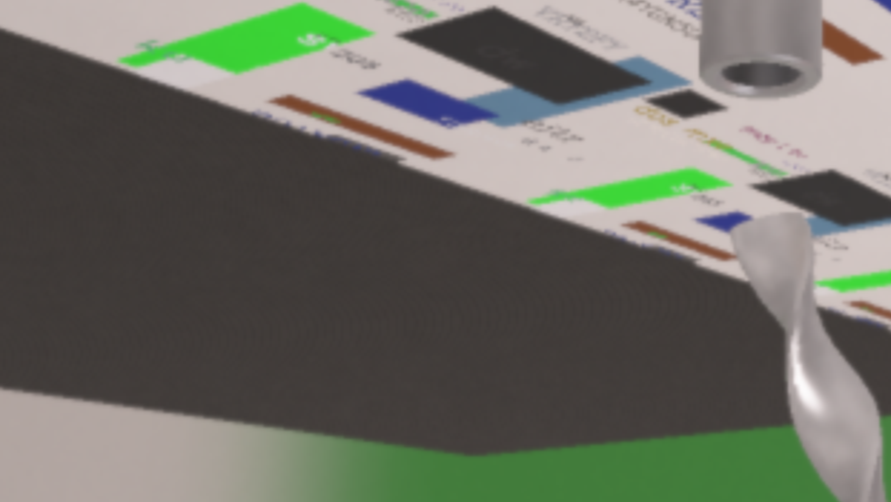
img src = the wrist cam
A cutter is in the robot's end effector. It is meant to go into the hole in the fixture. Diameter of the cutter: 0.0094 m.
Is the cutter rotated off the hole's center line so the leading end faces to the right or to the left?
left

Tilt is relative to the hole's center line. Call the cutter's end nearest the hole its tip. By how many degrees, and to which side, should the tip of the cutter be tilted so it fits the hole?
18° to the right

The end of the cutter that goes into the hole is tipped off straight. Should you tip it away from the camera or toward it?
toward

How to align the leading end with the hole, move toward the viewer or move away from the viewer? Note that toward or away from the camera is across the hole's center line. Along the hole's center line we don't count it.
away

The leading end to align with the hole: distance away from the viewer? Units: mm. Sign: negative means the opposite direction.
3.6

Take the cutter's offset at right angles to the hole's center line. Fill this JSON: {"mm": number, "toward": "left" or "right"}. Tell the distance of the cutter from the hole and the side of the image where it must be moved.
{"mm": 0.9, "toward": "left"}

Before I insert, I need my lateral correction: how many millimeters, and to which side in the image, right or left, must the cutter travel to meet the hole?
0.9 mm, left

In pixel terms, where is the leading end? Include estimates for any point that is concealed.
(766, 223)

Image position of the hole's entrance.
(760, 79)

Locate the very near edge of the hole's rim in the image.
(760, 64)

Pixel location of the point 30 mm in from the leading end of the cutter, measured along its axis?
(848, 452)

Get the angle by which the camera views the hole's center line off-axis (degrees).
69°

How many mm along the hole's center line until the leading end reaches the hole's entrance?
19.6 mm
